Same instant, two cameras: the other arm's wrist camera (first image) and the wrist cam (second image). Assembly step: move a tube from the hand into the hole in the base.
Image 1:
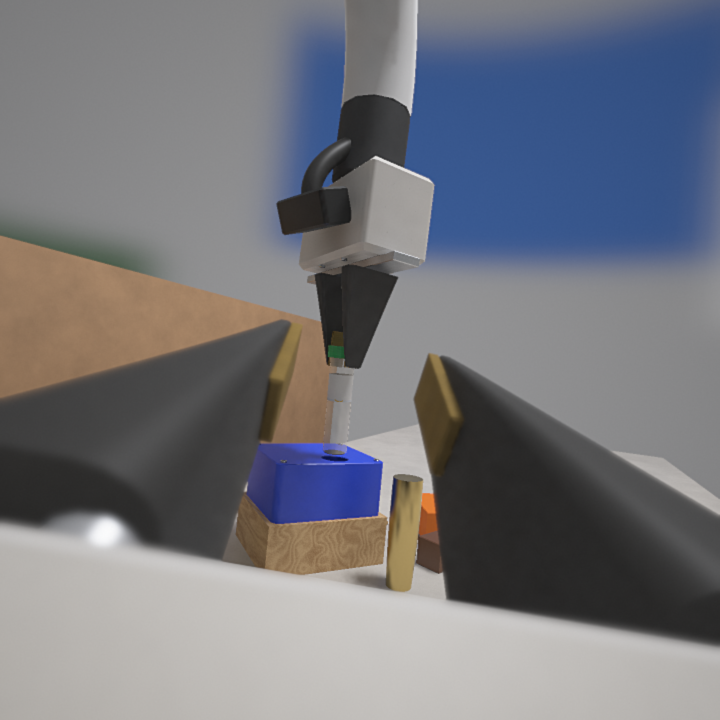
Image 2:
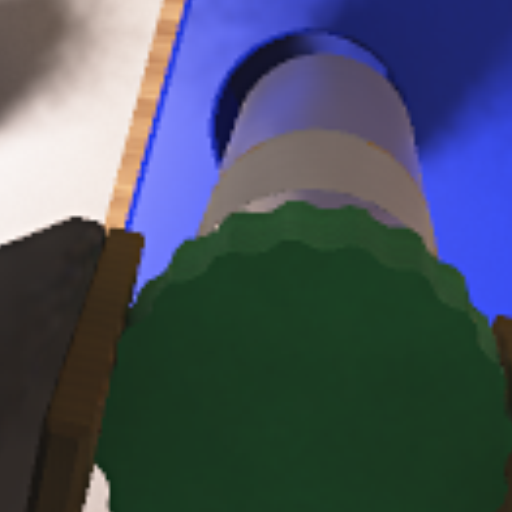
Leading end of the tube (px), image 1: x=334, y=452
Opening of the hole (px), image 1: x=334, y=458
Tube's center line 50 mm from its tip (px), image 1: x=340, y=385
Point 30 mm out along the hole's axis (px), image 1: x=338, y=418
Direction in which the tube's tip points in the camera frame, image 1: [-0.09, 1.00, 0.04]
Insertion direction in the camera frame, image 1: [-0.09, 1.00, -0.02]
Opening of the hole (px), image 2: x=310, y=130
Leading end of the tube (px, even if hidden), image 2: x=323, y=141
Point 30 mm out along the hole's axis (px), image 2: x=315, y=214
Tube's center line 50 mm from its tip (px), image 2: x=313, y=286
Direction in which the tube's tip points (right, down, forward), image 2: [0.03, -0.33, 0.94]
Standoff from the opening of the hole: 4 mm
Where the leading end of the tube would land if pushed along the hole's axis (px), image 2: x=322, y=131
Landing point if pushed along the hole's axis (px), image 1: x=333, y=458
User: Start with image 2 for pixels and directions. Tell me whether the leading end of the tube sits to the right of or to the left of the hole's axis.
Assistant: Right
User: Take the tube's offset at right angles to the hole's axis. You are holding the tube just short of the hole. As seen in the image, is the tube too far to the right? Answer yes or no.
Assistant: Yes
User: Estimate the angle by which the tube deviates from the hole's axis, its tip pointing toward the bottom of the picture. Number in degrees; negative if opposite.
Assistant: 2
